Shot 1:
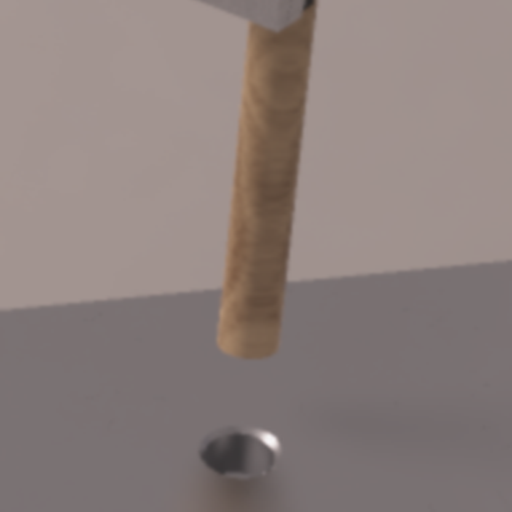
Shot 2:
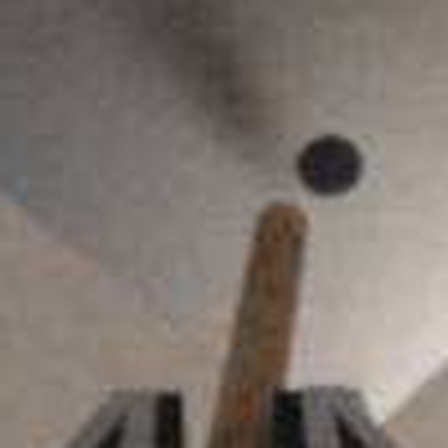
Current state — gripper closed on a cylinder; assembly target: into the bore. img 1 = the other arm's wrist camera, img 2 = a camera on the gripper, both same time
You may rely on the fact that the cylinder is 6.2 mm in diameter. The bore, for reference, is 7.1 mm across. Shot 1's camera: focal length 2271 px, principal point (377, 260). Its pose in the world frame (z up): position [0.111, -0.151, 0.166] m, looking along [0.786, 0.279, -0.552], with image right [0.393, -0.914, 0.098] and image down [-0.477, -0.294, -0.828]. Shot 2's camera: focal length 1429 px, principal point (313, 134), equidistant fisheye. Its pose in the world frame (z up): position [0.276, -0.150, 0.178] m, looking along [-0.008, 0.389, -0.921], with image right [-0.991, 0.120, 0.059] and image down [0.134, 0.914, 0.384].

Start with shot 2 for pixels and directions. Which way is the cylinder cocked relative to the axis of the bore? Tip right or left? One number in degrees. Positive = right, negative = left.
7
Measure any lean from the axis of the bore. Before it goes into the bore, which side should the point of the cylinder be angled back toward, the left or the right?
It should be angled back toward the left.
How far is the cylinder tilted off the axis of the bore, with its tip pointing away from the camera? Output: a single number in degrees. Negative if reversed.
-2
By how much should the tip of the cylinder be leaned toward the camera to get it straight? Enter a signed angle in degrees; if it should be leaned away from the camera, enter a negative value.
-2°
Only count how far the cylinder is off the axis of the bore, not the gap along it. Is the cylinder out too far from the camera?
Yes
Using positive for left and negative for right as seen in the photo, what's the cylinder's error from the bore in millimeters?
+6.3 mm
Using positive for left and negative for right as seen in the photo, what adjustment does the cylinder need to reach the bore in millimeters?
-6.3 mm
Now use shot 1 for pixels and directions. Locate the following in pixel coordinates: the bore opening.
(240, 451)
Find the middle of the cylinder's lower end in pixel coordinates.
(248, 344)
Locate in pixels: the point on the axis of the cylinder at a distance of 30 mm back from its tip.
(277, 62)
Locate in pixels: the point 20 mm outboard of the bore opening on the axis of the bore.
(254, 285)
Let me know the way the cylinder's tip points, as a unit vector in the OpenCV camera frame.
[-0.12, 0.89, 0.43]
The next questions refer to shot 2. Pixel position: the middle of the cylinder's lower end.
(281, 226)
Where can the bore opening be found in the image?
(329, 166)
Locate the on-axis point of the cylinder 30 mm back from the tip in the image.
(254, 380)
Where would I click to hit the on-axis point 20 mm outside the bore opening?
(342, 244)
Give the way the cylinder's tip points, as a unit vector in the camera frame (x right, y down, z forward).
[0.07, -0.43, 0.90]
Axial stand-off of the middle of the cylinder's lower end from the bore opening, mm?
8.2 mm
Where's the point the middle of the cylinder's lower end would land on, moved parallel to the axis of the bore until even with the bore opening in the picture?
(278, 195)
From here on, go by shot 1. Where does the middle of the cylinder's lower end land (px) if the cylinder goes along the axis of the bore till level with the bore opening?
(242, 409)
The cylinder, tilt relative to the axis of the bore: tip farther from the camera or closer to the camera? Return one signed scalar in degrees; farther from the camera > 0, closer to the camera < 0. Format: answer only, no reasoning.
-8
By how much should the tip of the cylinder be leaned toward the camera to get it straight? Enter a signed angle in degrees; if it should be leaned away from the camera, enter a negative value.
-8°
